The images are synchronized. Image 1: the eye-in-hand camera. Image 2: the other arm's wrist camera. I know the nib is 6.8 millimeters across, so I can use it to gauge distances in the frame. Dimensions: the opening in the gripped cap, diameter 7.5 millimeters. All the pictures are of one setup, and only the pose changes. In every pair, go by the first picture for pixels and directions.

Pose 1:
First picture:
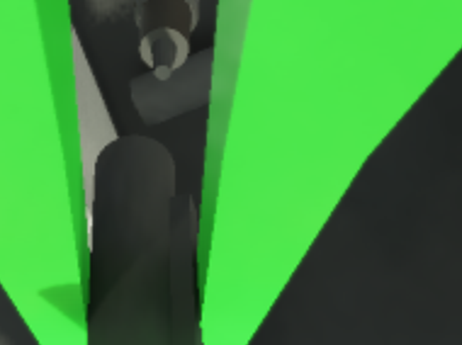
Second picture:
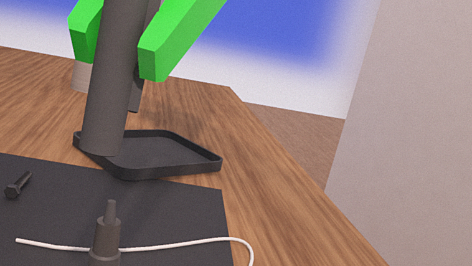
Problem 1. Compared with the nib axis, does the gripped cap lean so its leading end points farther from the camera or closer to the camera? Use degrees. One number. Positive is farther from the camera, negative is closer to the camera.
3

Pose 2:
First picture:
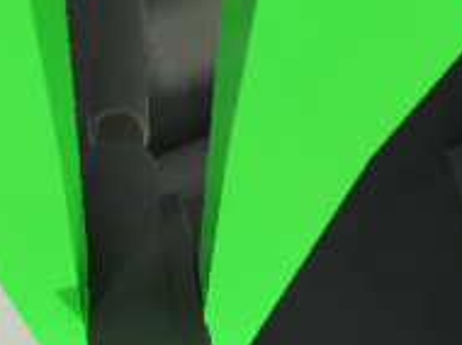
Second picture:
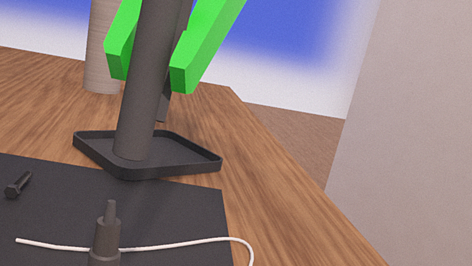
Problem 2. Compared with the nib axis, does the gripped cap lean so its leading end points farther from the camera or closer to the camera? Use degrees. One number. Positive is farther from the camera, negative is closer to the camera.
1

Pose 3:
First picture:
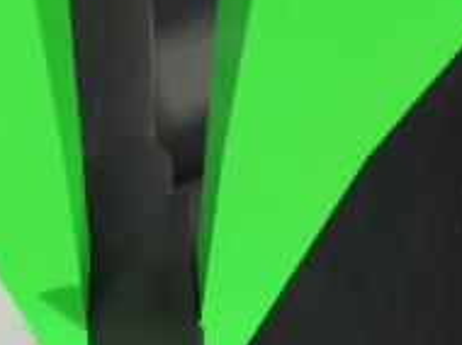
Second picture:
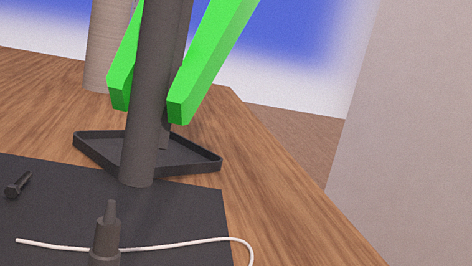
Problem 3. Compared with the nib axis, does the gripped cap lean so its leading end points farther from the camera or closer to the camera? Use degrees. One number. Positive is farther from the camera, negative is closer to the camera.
0

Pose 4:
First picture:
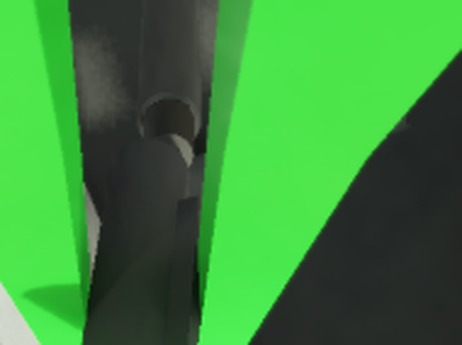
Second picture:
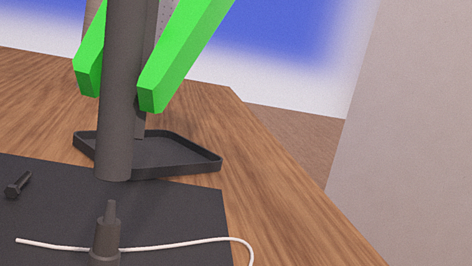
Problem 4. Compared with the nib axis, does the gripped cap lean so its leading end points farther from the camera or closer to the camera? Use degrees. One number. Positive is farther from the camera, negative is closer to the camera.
1
